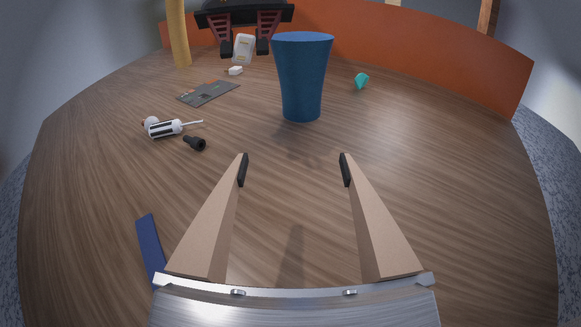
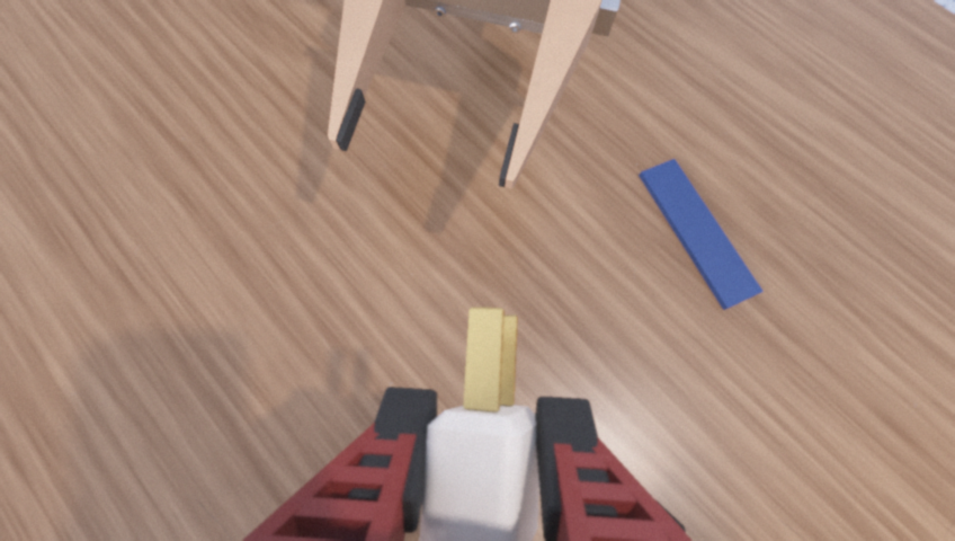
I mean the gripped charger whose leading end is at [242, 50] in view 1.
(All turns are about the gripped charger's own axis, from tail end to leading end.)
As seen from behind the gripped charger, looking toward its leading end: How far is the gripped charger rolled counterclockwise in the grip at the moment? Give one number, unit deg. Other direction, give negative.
15
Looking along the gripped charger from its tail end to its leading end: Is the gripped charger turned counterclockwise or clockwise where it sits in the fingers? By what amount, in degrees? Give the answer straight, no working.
counterclockwise, 15°
